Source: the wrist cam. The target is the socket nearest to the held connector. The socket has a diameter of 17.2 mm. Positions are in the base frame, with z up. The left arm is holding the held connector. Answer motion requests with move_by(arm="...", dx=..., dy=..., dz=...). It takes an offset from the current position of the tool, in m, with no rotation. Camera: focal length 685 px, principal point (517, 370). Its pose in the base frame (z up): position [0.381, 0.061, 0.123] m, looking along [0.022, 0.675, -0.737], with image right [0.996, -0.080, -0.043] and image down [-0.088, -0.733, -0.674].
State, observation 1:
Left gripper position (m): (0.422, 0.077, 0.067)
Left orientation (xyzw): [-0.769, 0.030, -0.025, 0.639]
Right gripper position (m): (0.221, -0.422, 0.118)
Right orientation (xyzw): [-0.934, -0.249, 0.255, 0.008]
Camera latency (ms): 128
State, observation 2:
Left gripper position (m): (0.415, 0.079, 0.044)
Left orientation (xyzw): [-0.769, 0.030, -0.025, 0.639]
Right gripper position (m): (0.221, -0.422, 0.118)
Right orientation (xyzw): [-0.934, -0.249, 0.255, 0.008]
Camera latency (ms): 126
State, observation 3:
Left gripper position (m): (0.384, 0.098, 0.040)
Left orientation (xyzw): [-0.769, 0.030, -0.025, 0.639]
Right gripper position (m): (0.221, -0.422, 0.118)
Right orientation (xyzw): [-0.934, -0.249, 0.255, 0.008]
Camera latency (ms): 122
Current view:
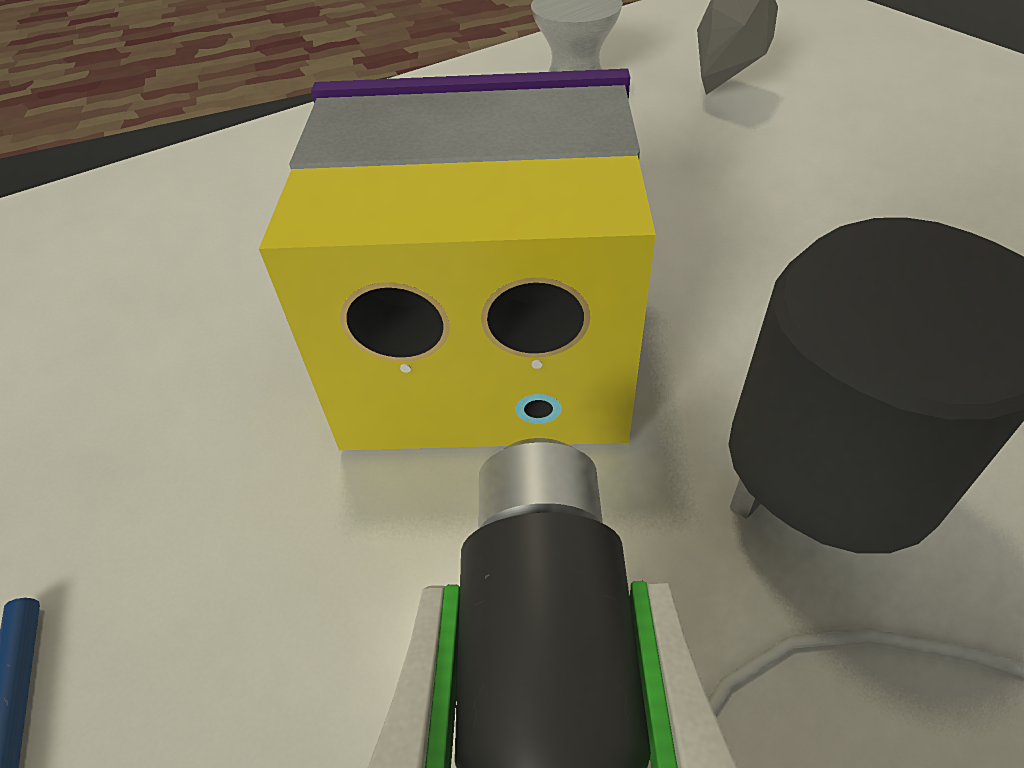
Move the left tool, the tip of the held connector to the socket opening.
move_by(arm="left", dx=0.003, dy=0.032, dz=-0.003)
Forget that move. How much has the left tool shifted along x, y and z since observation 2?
(-0.031, 0.019, -0.004)
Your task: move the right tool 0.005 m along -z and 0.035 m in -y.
move_by(arm="right", dx=0.000, dy=-0.035, dz=-0.005)
